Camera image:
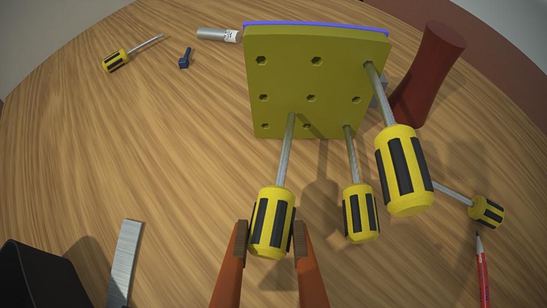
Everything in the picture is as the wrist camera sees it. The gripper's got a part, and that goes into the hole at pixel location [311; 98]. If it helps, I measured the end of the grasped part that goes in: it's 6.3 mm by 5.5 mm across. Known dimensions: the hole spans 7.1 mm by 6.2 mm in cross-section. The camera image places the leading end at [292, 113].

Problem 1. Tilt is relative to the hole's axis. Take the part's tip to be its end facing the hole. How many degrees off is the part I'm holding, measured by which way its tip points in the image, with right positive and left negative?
9°

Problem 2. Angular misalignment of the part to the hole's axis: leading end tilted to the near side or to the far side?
far side

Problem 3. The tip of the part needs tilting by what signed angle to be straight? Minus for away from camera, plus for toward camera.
+2°

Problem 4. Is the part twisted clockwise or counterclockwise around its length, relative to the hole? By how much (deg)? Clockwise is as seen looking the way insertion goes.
Can't tell exactly from this view: probably between 7° clockwise and 33° counterclockwise. A closer look or another angle would help.

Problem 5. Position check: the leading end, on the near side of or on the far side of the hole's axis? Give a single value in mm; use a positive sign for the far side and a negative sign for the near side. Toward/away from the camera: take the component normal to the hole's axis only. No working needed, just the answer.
10

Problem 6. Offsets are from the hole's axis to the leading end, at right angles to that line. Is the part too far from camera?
Yes
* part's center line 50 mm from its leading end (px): [281, 171]
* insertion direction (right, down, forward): [0.01, -0.86, 0.51]
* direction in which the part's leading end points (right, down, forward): [0.18, -0.84, 0.52]
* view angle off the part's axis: 49°
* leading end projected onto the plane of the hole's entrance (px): [291, 108]
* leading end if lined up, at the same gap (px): [311, 103]
